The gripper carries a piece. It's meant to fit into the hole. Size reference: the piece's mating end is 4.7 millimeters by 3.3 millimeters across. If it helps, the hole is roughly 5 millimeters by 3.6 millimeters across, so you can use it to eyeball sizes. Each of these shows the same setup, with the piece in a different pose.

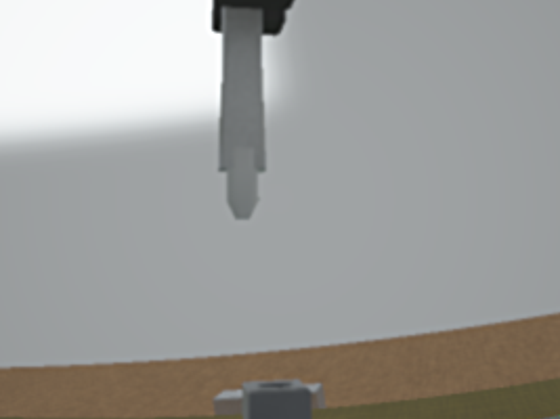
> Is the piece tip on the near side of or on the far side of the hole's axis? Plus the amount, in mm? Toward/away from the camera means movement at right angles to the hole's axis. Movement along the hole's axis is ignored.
0.4 mm to the near side

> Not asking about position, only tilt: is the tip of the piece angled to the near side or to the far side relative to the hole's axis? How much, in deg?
4 deg to the near side
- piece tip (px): (242, 218)

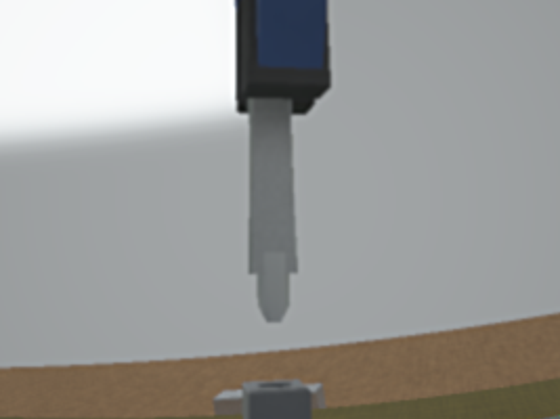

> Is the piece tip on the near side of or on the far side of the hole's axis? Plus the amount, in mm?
0.0 mm

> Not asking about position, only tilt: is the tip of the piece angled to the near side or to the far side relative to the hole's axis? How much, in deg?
0 deg
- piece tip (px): (274, 322)

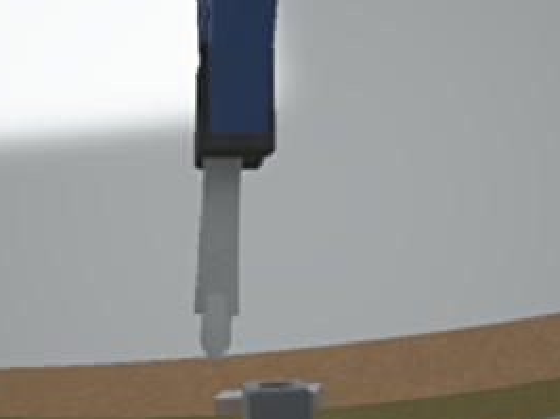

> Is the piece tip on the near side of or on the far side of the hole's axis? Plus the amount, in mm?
6.8 mm to the far side

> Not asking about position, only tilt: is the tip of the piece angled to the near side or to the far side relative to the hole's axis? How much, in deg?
8 deg to the near side
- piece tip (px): (214, 359)

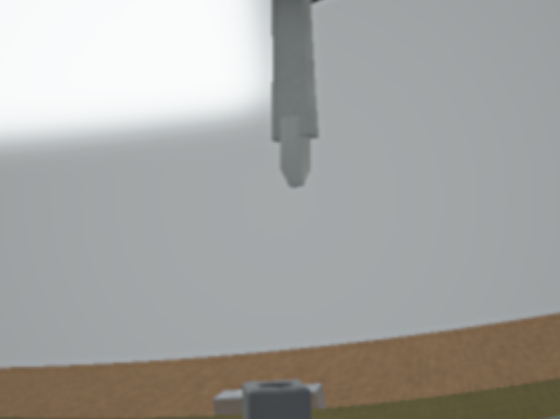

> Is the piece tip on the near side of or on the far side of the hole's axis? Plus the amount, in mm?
0.3 mm to the far side

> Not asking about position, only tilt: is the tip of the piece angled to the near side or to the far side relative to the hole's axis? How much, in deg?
0 deg
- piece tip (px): (296, 186)

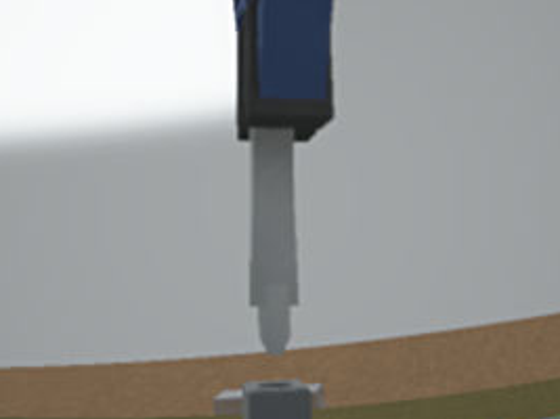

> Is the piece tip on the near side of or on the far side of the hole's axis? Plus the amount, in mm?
0.1 mm to the near side

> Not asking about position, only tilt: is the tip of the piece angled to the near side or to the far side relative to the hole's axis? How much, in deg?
1 deg to the far side
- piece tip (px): (275, 354)

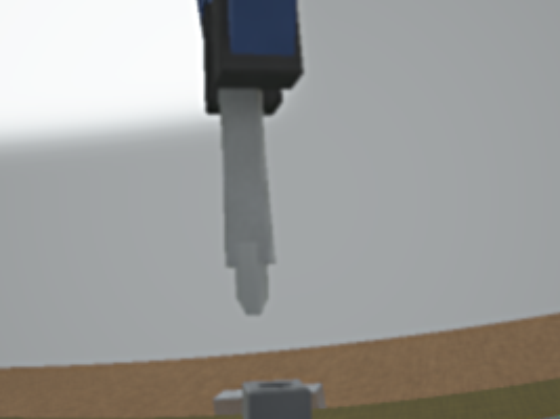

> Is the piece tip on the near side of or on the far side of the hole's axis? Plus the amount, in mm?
2.1 mm to the near side

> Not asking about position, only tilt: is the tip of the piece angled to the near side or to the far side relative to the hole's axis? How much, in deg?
5 deg to the near side
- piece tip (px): (253, 315)

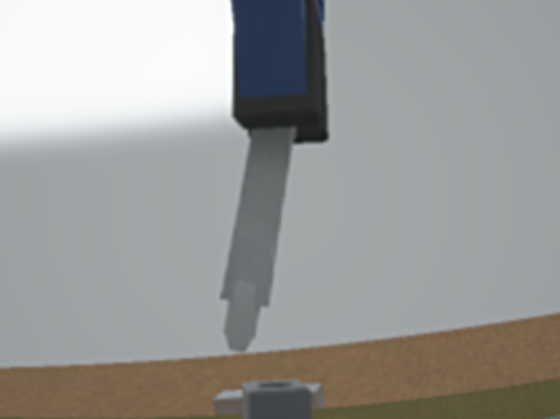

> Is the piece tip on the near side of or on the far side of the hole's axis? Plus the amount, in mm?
0.2 mm to the near side

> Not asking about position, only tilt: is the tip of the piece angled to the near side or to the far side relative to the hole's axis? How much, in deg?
1 deg to the far side
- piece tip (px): (236, 351)

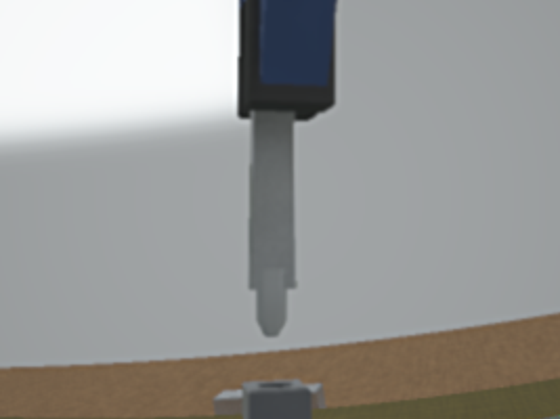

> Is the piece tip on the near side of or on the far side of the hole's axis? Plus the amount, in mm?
1.4 mm to the far side

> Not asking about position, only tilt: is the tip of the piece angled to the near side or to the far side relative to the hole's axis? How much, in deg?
6 deg to the far side
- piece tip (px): (271, 335)
